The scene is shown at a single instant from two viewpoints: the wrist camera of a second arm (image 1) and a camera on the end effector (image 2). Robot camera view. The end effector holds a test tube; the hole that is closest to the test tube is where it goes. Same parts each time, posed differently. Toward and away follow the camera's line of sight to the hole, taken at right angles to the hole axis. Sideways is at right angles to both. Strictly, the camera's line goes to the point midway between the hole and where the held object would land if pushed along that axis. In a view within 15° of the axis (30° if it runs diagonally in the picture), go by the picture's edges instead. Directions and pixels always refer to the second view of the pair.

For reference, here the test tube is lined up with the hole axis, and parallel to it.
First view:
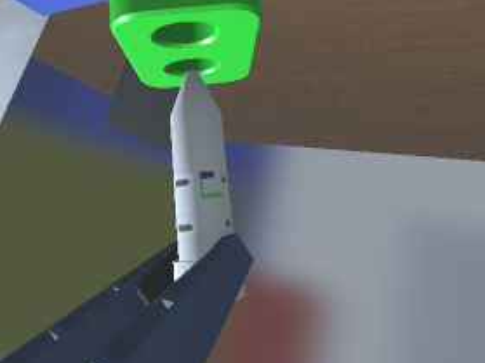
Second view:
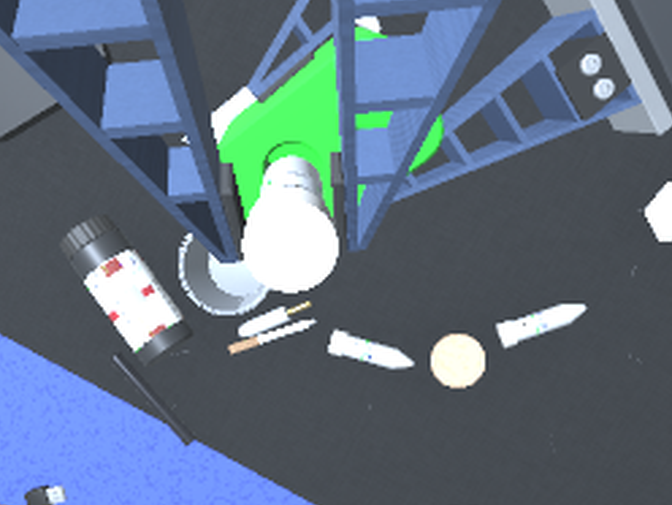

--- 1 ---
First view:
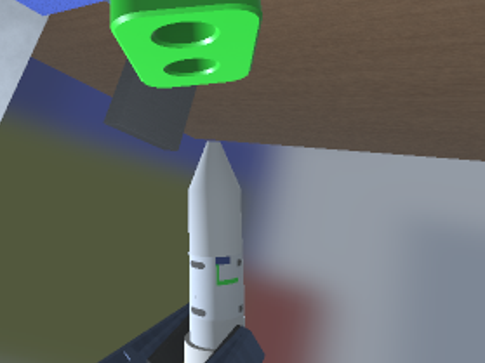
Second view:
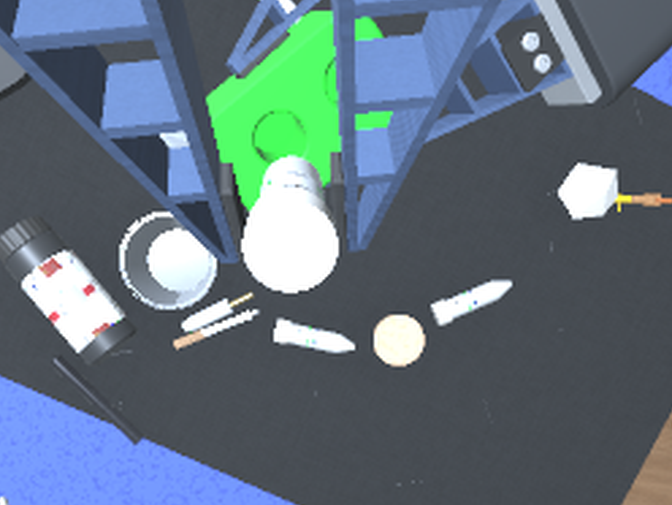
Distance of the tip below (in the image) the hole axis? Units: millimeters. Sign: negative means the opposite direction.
+5
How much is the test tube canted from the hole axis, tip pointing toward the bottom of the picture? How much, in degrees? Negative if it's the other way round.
-1
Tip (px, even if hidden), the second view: (293, 174)

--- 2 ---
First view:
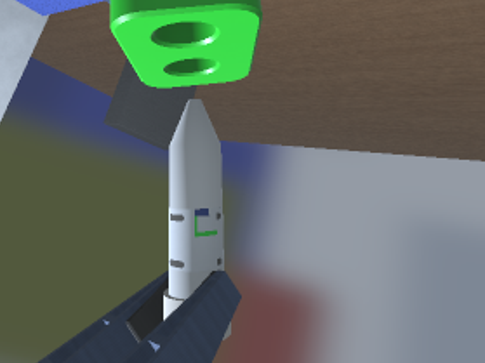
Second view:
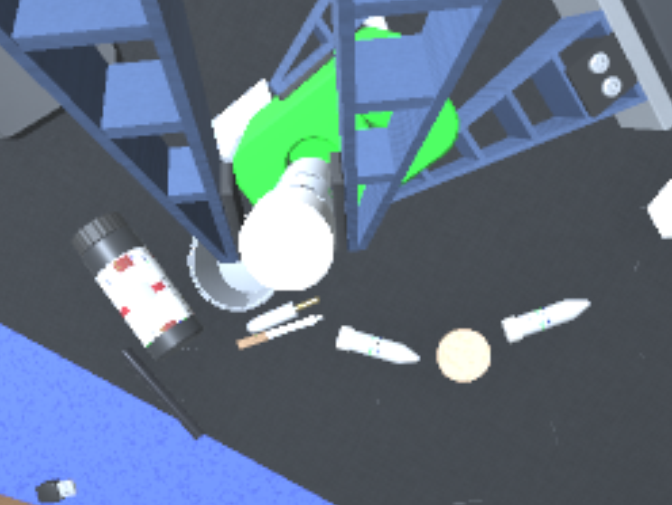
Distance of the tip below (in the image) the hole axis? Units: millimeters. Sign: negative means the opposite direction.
0
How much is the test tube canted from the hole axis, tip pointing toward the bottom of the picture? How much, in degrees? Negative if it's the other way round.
0
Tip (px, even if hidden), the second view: (316, 175)

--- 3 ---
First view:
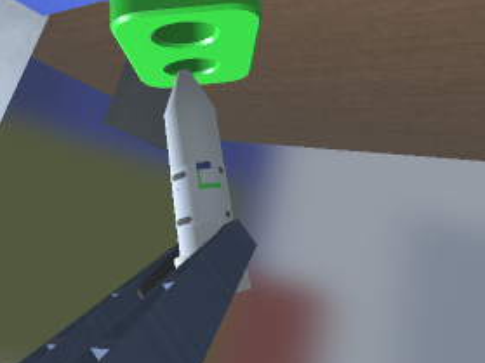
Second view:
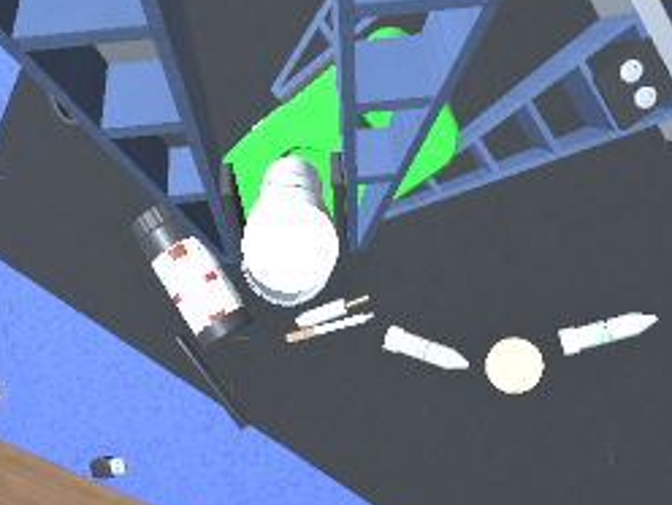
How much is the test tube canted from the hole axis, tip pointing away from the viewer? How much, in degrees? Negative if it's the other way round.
+5
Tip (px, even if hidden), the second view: (293, 174)

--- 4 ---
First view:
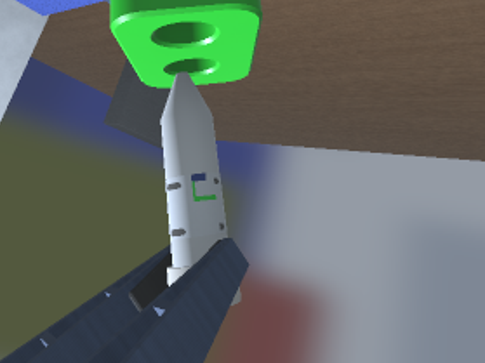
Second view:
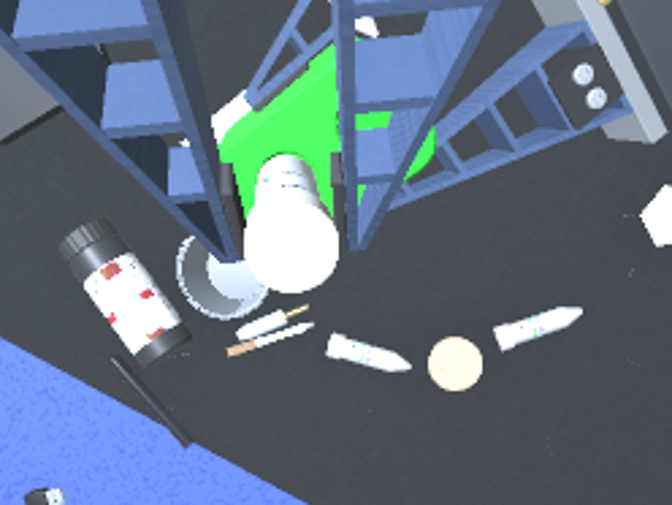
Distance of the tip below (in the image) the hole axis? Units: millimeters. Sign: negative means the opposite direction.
-3
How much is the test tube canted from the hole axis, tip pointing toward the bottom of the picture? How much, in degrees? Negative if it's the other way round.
-1
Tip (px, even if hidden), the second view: (285, 172)
